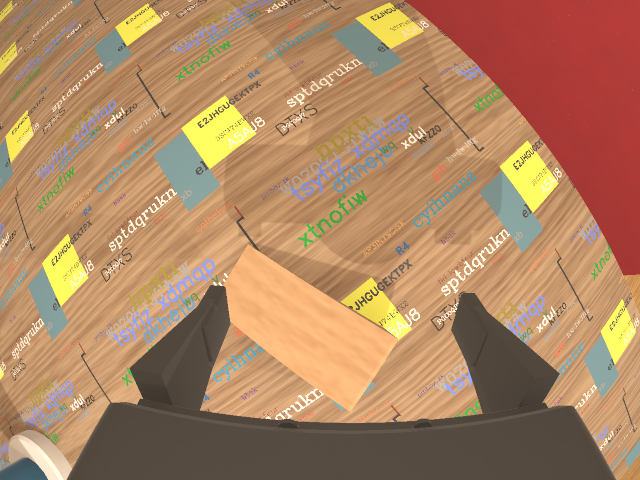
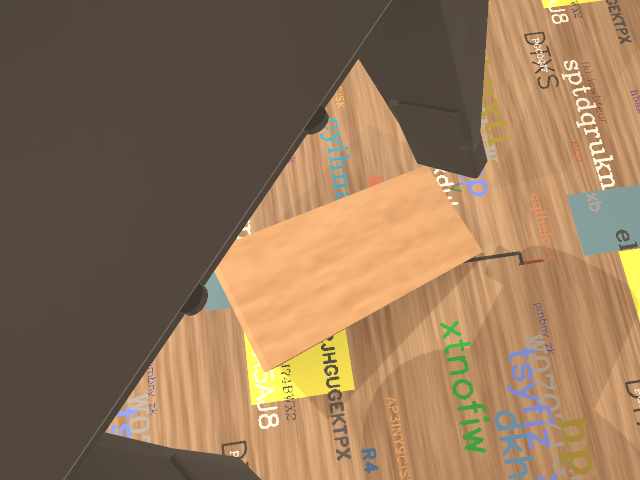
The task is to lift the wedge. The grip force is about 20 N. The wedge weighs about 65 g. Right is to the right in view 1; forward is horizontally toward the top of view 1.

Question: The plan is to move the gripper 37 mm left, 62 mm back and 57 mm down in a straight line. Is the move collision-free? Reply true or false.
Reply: true
